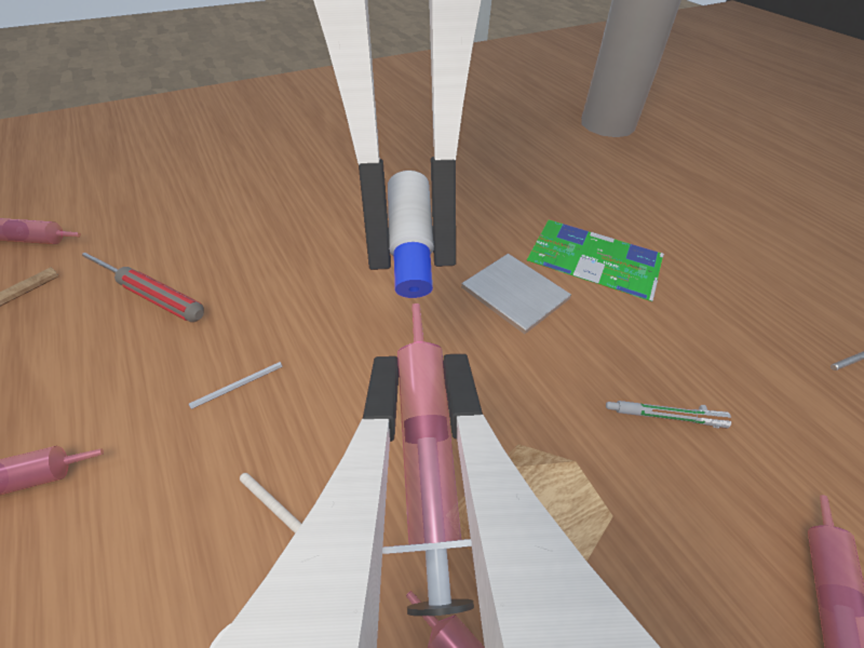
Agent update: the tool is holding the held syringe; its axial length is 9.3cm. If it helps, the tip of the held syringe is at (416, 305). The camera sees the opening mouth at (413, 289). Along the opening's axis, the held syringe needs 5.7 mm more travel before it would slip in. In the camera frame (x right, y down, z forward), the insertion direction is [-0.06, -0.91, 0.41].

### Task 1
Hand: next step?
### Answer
Shift the held syringe 1.5 mm nearer to the camera. Then guide it straight in.
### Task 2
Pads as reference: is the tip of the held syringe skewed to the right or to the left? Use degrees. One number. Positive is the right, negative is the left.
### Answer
-3
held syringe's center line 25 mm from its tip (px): (421, 372)
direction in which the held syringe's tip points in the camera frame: [-0.08, -0.90, 0.42]
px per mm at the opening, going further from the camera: 1.4
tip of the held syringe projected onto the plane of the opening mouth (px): (415, 291)
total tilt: 1°
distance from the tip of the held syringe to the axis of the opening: 1.6 mm
